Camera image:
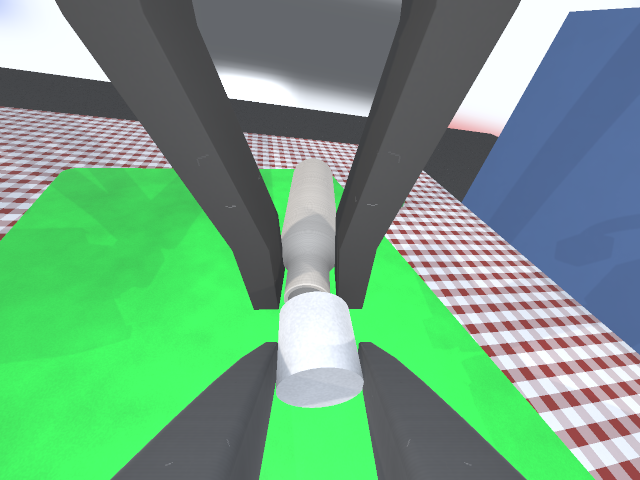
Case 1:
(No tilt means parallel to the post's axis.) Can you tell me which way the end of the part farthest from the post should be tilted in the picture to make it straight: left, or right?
Left
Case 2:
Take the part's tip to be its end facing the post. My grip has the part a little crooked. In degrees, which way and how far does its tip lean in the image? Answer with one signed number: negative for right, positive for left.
4.6°
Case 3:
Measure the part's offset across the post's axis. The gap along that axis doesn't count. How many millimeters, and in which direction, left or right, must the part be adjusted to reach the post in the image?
3 mm, left
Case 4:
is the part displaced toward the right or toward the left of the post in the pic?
toward the right
